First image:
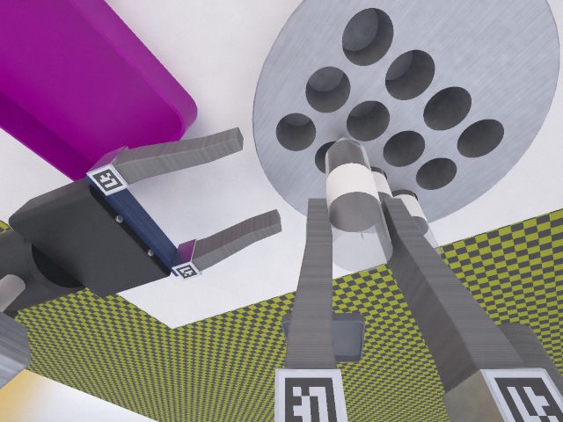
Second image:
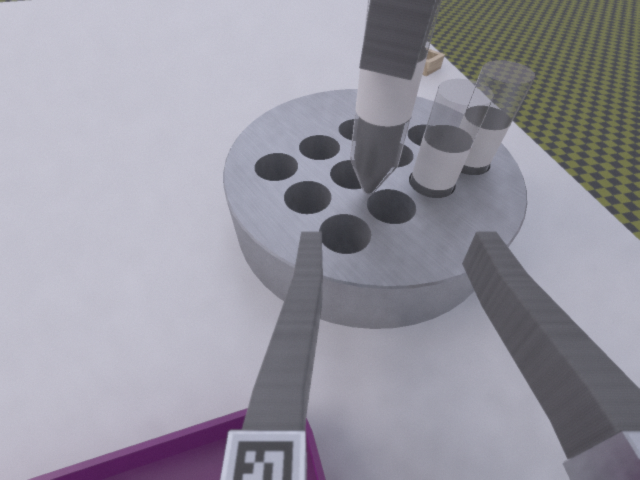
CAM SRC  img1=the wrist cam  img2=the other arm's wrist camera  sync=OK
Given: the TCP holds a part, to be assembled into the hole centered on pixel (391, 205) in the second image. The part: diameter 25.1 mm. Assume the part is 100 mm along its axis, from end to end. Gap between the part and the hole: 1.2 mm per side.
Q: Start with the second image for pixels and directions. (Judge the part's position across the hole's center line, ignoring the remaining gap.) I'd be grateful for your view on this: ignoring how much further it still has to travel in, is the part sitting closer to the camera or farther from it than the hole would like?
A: farther
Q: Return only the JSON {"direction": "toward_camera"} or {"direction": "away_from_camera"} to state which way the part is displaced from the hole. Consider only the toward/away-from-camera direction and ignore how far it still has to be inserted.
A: {"direction": "away_from_camera"}
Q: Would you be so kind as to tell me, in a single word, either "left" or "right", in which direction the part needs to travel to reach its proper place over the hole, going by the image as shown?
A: right
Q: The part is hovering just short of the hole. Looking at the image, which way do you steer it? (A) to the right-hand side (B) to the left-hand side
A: A
